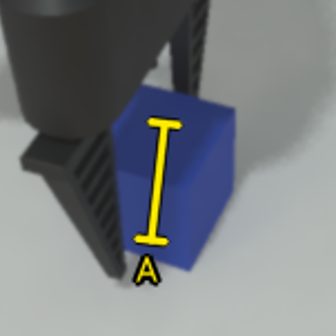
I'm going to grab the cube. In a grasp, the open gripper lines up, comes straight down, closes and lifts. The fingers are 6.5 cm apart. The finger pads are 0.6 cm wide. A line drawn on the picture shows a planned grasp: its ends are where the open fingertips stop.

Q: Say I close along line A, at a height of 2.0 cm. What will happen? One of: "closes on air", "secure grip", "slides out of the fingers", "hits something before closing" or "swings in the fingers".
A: secure grip
